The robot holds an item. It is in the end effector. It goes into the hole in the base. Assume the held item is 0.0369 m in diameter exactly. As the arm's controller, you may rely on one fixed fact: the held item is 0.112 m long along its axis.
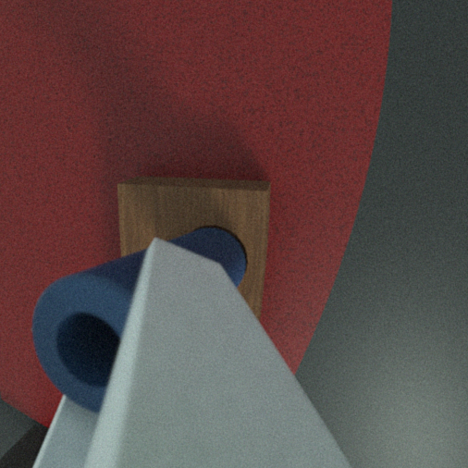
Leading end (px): [209, 263]
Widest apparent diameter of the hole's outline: 70 px
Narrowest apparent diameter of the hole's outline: 64 px
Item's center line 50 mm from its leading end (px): [177, 288]
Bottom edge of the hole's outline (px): [210, 290]
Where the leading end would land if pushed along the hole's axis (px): [212, 259]
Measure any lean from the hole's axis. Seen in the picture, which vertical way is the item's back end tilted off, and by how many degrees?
Up, 11°
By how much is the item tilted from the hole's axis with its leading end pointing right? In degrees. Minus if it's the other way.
1
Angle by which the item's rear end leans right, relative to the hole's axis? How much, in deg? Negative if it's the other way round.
-1
